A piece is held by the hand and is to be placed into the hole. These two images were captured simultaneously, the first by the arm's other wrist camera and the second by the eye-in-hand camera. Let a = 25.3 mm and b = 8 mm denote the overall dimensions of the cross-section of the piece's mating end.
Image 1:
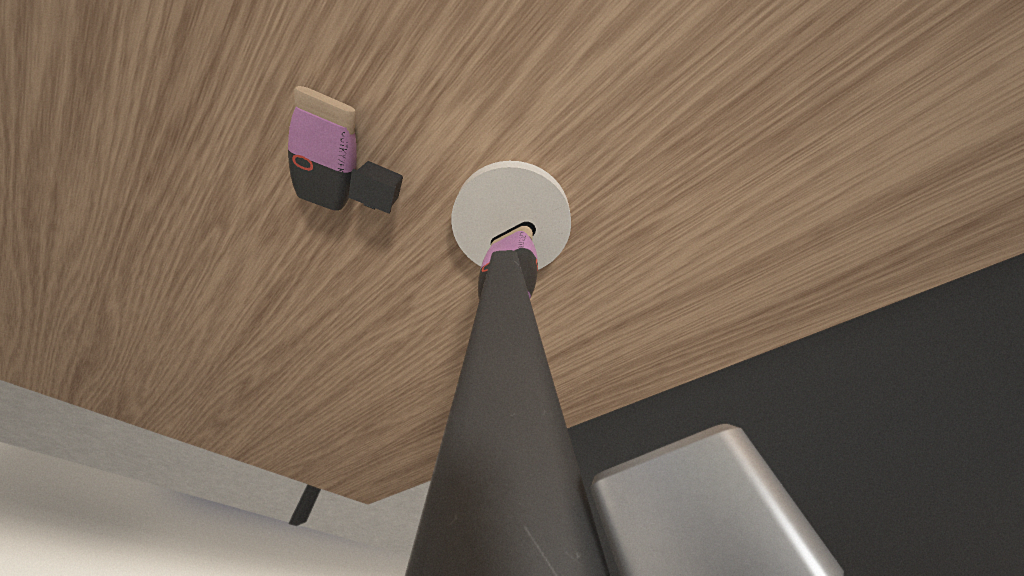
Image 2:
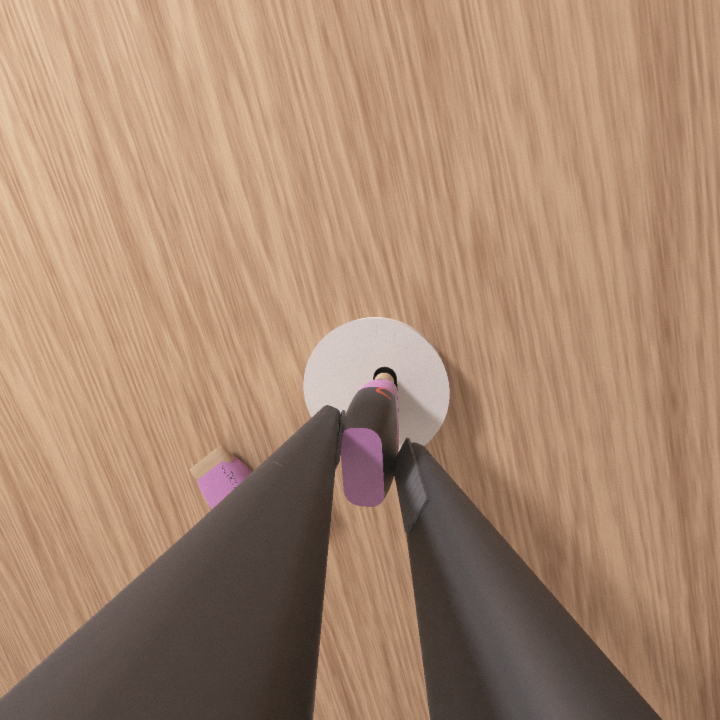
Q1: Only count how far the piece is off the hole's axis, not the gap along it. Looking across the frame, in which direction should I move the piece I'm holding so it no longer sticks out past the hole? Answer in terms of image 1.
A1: To the right.
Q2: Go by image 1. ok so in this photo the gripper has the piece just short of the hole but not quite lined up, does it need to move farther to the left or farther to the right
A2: farther to the right
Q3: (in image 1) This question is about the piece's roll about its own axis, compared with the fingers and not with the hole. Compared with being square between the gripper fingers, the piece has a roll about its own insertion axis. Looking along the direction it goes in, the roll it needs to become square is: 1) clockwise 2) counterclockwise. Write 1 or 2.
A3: 1
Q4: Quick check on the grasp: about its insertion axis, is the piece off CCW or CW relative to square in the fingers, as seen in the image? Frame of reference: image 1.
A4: CCW
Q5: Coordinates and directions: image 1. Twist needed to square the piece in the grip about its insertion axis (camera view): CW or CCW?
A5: CW
